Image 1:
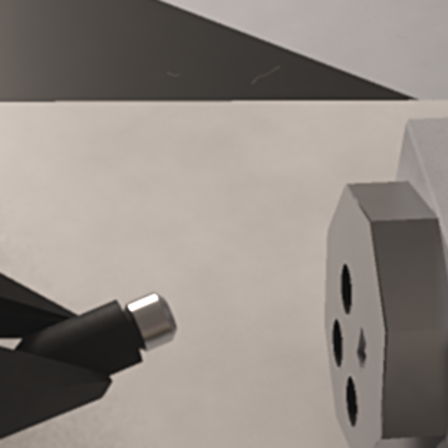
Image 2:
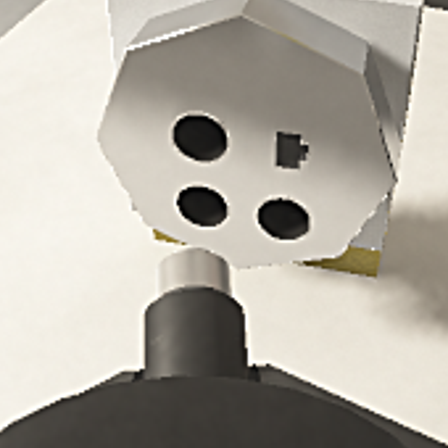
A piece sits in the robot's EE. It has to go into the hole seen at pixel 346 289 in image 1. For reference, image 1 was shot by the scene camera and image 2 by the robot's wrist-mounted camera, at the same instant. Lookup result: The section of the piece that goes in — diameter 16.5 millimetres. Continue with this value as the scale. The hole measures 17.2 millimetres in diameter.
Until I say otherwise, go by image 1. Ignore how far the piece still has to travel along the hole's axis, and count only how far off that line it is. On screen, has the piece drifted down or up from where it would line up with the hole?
Down
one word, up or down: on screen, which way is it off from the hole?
down
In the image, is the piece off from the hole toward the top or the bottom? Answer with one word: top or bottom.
bottom
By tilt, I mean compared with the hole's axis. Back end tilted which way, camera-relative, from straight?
Toward the camera.
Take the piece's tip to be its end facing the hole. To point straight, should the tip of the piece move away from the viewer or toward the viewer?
toward
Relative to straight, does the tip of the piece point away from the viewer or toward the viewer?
away
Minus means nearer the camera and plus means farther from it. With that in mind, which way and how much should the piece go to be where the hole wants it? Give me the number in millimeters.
+16.8 mm
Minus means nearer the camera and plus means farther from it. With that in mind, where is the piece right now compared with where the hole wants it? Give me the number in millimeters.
-16.8 mm
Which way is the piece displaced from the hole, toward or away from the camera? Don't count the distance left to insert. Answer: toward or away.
toward
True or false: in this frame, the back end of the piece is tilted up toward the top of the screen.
False
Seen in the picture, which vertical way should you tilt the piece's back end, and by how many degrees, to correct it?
Up, 20°
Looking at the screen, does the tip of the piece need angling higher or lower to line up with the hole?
Lower
